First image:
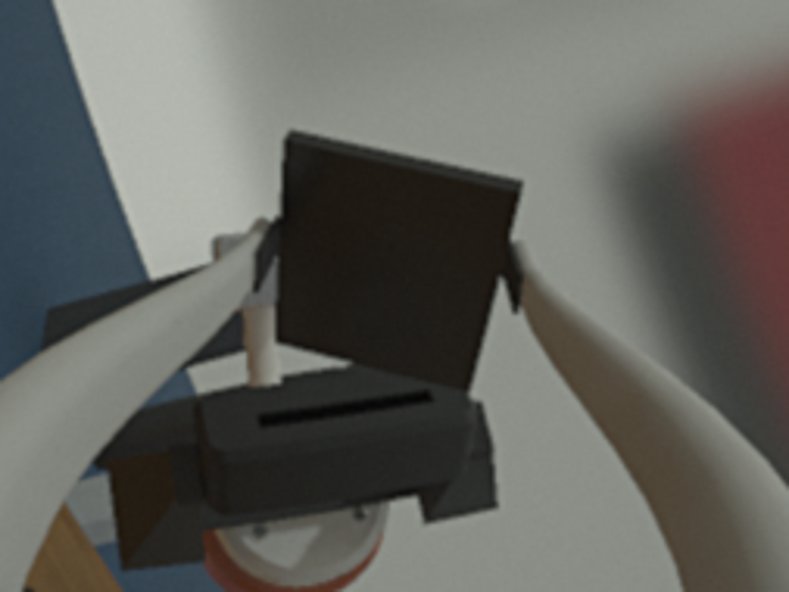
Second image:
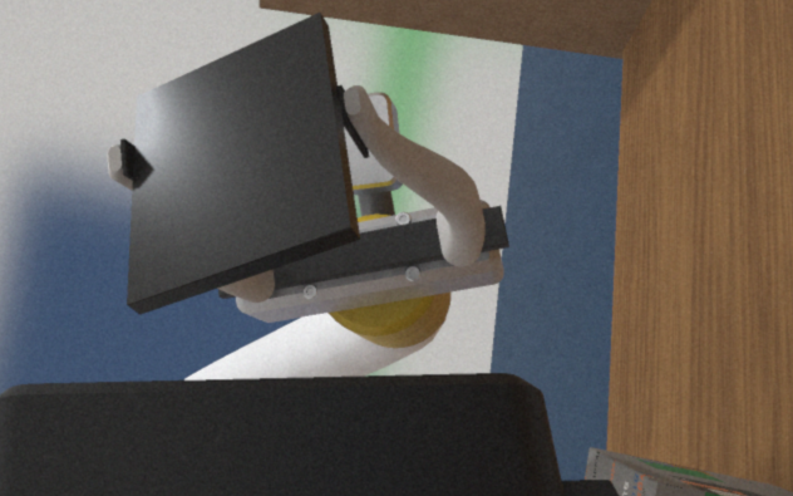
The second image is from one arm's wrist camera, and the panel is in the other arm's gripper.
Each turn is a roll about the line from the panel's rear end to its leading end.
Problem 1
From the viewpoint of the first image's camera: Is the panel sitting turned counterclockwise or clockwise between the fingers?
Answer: clockwise
